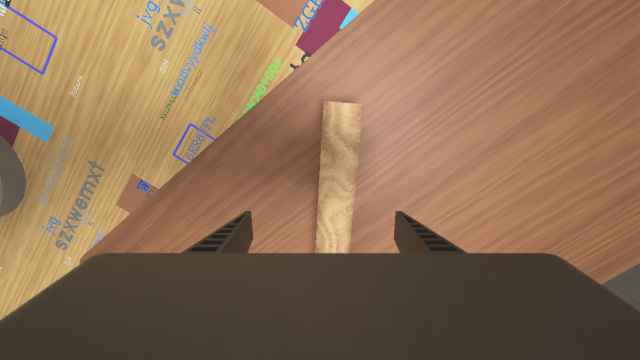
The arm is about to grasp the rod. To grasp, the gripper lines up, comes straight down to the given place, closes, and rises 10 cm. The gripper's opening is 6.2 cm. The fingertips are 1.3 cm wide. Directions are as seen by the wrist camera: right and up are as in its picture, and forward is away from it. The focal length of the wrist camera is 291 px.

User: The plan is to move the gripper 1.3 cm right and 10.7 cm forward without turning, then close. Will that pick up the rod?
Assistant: Yes.

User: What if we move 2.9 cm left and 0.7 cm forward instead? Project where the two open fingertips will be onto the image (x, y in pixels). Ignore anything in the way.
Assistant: (193, 222) and (327, 222)

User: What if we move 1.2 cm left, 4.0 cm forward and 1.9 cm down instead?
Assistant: (247, 247) and (355, 247)

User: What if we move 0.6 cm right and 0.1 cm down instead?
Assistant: (265, 227) and (408, 227)

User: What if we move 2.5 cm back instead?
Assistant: (235, 235) and (412, 235)

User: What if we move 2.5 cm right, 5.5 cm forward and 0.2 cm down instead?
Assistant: (312, 215) and (411, 214)

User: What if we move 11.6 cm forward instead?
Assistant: (284, 203) and (358, 203)

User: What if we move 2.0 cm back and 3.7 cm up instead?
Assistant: (239, 132) and (408, 131)

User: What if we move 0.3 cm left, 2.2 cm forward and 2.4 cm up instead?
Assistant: (257, 172) and (378, 171)
